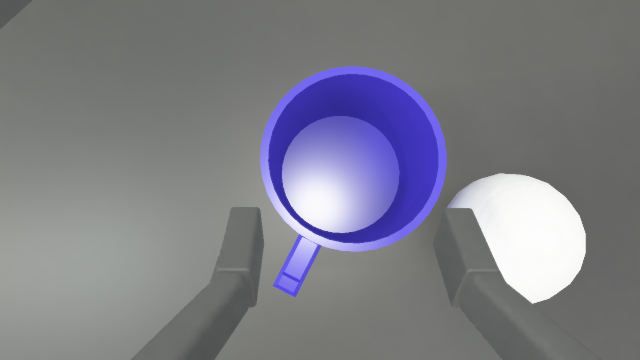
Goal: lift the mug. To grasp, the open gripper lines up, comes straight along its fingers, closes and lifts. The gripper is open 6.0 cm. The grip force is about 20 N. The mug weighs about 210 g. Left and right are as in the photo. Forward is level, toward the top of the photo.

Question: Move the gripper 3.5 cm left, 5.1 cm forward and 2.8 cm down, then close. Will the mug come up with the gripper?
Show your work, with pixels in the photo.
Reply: Open fingertips: (191, 102) and (332, 104)
Their height above the table: 8.8 cm
Way in: clear.
Between the pads: nothing. They close 0.3 cm short of it.
Answer: No
